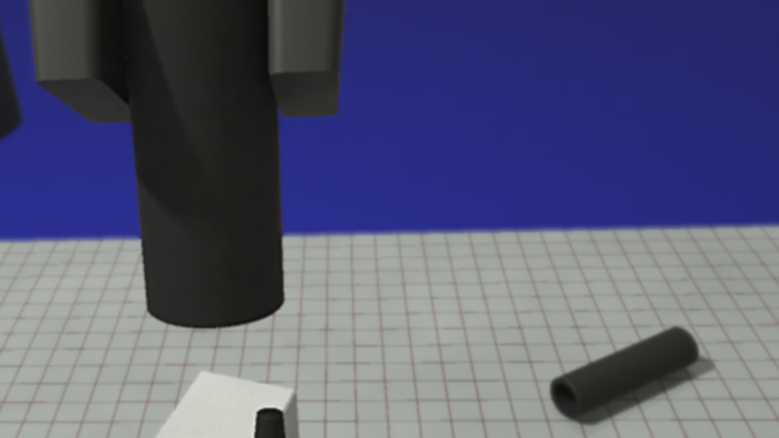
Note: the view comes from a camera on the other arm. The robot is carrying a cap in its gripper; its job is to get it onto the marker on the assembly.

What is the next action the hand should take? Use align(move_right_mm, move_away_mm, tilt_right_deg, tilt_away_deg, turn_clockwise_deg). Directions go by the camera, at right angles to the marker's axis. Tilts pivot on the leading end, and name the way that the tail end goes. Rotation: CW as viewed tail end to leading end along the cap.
align(6.0, -1.9, 2, 1, 0)
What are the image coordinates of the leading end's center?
(216, 304)
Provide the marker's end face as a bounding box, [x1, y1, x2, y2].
[256, 407, 283, 419]
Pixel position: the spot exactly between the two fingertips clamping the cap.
(199, 99)
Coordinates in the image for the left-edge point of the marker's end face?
(256, 413)
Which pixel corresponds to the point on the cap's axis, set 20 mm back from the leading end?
(205, 127)
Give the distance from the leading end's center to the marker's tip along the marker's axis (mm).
12.7
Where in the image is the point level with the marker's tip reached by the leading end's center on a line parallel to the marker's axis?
(218, 406)
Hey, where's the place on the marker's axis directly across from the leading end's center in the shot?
(269, 309)
